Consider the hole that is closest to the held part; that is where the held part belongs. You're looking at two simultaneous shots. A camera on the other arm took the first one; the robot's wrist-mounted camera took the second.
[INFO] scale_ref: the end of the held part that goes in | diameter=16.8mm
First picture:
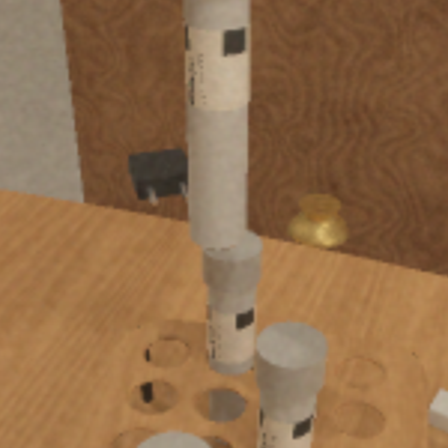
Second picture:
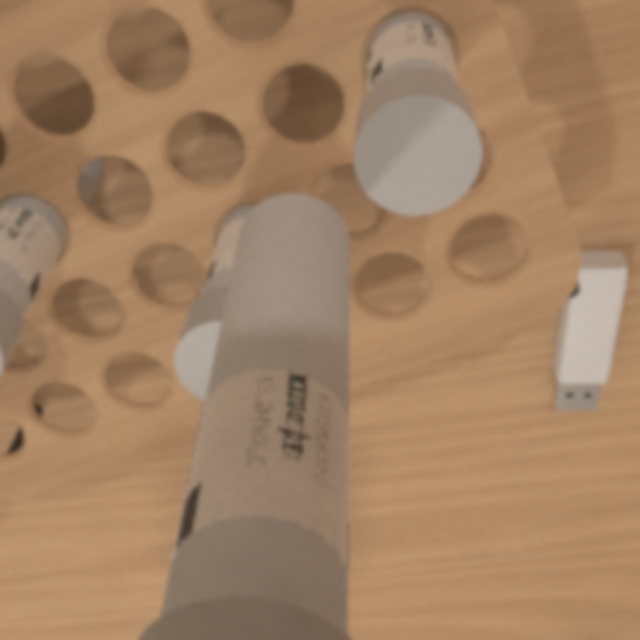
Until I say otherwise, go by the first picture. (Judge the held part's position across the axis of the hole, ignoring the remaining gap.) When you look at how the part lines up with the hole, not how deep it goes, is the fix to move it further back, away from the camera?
No
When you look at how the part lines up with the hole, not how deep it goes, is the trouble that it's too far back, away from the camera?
Yes
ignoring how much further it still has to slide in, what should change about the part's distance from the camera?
make it closer
